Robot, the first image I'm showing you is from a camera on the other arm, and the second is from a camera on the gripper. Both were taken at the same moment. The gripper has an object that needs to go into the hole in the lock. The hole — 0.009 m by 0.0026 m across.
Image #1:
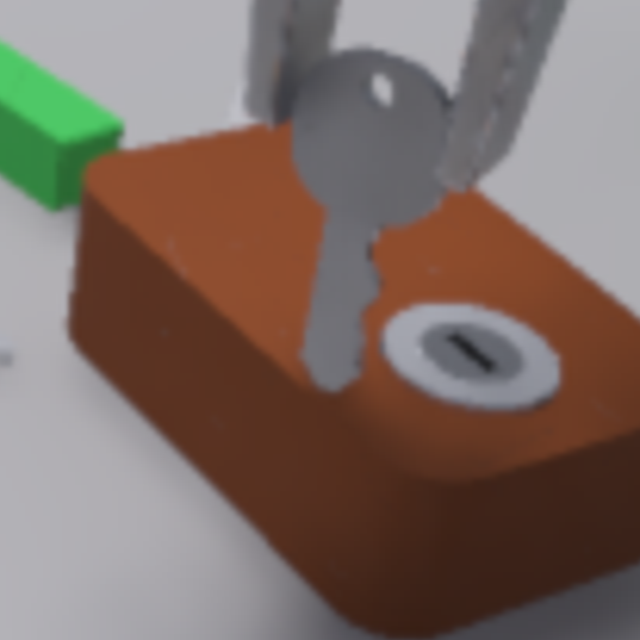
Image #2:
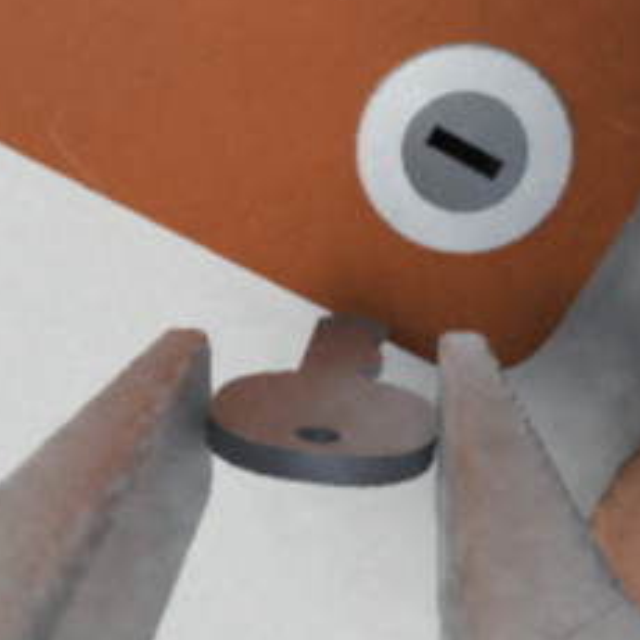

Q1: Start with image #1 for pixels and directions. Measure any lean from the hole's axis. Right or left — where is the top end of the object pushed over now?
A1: It is pushed over to the left.

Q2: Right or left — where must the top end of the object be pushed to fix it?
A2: It must be pushed to the right.

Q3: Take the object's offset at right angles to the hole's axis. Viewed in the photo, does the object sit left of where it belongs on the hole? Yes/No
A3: Yes

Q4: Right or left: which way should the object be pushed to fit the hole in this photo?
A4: It should be pushed to the right.

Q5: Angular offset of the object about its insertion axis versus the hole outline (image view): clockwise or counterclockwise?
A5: counterclockwise

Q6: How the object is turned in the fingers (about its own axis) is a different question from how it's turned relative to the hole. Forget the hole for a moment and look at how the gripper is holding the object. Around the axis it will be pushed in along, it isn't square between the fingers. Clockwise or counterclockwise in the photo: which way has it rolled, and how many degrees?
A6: clockwise, 6 degrees

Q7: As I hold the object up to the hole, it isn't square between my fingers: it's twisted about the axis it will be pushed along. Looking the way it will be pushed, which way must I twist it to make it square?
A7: Counterclockwise

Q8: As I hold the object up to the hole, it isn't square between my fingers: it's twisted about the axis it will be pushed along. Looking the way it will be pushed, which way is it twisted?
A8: Clockwise

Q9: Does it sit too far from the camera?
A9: No.

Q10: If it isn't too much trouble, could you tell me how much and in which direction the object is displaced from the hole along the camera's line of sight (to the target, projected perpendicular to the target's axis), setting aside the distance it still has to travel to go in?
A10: 16.4 mm toward the camera

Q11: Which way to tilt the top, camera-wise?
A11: Toward the camera.
